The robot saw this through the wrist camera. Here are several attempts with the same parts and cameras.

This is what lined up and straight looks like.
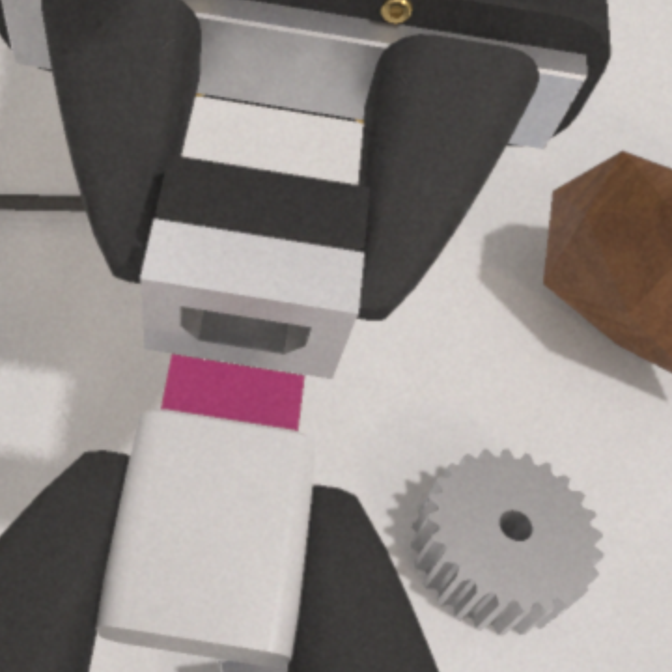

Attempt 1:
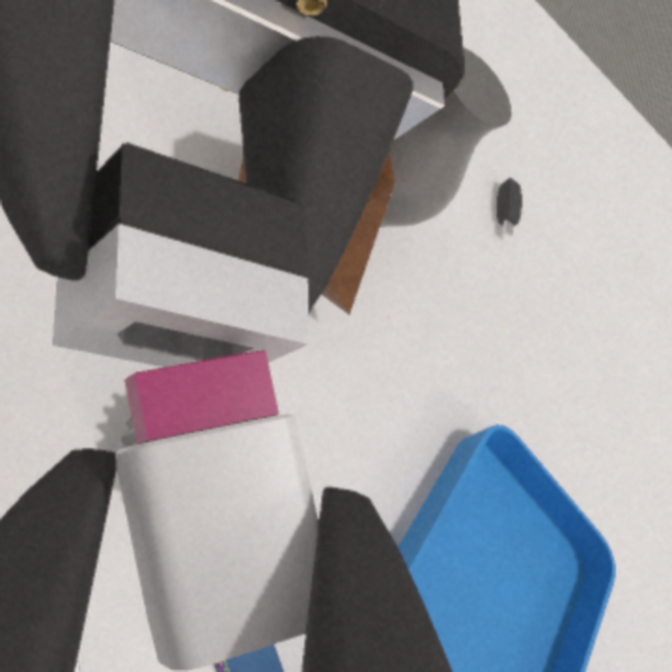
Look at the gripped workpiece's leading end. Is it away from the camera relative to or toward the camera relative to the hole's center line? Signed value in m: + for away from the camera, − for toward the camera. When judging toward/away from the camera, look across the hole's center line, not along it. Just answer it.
-0.003

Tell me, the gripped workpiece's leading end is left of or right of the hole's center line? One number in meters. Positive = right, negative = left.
0.002

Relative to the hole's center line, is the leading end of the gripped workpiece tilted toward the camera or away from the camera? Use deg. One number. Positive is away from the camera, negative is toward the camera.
-13
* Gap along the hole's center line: 0.004 m

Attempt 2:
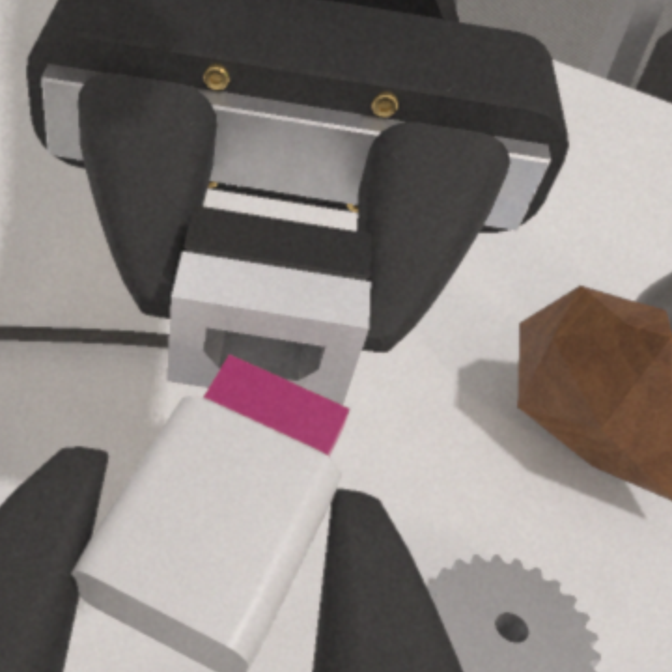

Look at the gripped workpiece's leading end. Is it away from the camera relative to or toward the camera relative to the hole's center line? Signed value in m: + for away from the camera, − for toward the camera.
-0.007

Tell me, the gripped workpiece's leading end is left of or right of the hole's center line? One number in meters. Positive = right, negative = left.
0.005

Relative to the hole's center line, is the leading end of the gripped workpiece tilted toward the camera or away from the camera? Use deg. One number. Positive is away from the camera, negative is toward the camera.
-4
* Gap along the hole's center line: 0.013 m

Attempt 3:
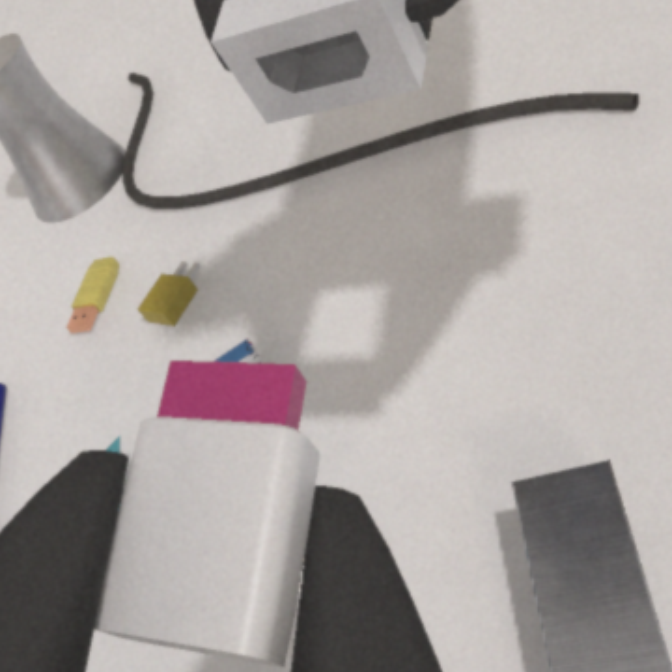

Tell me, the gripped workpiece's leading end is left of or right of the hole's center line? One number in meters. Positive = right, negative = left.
0.000

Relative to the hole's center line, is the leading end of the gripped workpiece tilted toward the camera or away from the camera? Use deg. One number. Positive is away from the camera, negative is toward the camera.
-3
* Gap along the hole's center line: 0.061 m

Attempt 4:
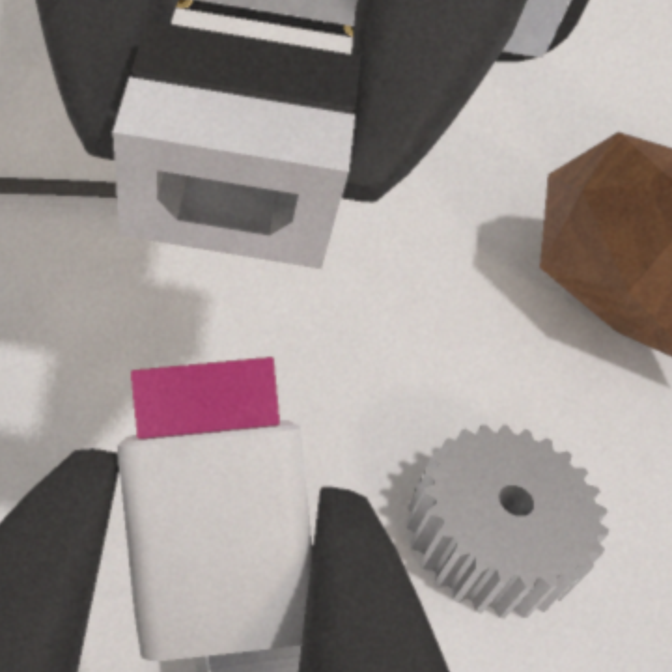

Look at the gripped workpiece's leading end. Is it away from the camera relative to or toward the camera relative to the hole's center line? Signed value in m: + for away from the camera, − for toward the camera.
0.010

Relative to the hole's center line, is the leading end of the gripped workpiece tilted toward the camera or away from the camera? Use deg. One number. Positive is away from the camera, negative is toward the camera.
-30
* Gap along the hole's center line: 0.020 m

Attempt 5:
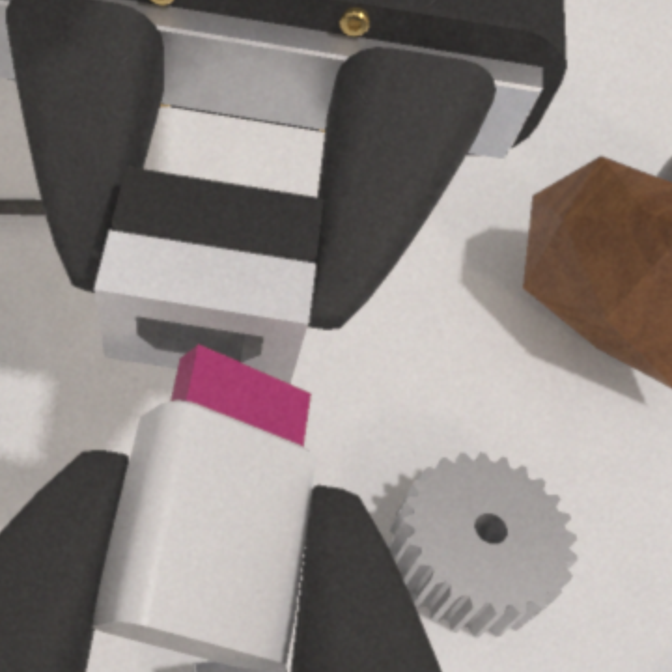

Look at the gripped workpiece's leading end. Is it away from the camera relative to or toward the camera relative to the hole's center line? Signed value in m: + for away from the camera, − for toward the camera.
-0.003

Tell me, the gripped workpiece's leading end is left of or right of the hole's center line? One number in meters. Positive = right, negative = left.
0.007

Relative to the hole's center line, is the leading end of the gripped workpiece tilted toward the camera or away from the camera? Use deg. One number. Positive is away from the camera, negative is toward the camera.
0
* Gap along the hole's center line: 0.007 m

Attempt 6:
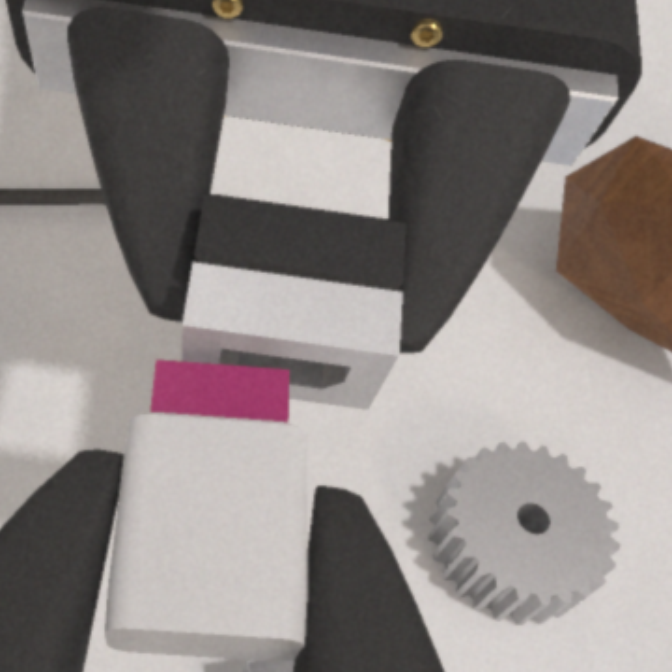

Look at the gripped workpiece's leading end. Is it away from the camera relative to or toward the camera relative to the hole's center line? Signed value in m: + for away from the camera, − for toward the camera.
-0.002

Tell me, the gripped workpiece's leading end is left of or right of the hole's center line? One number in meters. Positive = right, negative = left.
-0.009

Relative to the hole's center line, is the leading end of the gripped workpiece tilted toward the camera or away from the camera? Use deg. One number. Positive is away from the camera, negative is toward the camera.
7
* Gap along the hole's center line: 0.004 m
